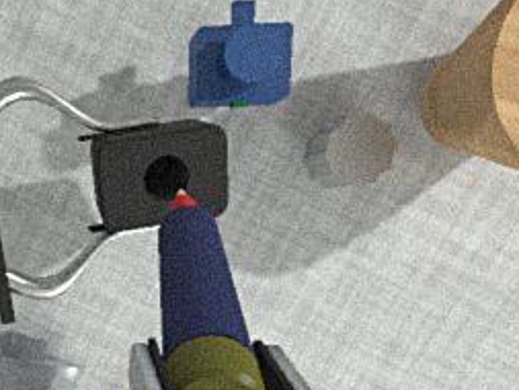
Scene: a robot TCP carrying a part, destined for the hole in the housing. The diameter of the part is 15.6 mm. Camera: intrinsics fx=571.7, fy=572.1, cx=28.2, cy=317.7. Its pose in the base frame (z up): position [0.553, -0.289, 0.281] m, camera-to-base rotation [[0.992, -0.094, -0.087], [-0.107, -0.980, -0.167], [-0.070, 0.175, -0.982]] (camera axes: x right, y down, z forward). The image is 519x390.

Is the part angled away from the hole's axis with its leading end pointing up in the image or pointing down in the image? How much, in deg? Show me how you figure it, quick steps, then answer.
Leading end at (181, 192)
50 mm back along its center line: (191, 254)
If it were straight, that would be at (224, 229)
The difference has a component of 26.5 px down in the image
At about 4.05 px/mm, that's 26.5 / 4.05 = 6.5 mm
Its back end leans asin(6.5 / 50) = 7° that way, so its leading end points up in the image
Answer: up, 7°
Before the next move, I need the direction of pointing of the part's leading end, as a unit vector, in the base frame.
[0.15, 0.32, -0.93]
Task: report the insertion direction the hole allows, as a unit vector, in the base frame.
[-0.01, 0.22, -0.98]
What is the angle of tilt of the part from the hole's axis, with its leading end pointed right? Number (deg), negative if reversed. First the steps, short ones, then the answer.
Leading end at (181, 192)
50 mm back along its center line: (191, 254)
If it were straight, that would be at (224, 229)
The difference has a component of 29.3 px left
At about 4.16 px/mm, that's 29.3 / 4.16 = 7.0 mm
Its back end leans asin(7.0 / 50) = 8° that way, so its leading end points right
Answer: 8
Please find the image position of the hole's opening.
(166, 178)
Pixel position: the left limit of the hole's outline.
(143, 178)
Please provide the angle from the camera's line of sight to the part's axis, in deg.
18°
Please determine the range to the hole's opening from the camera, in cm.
21.7 cm
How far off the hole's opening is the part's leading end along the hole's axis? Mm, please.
Can't tell exactly when looking along the axis: about 19 to 42 mm. A look from the side would help.
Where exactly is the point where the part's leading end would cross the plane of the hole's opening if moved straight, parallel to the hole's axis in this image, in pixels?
(166, 179)
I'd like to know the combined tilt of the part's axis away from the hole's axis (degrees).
11°
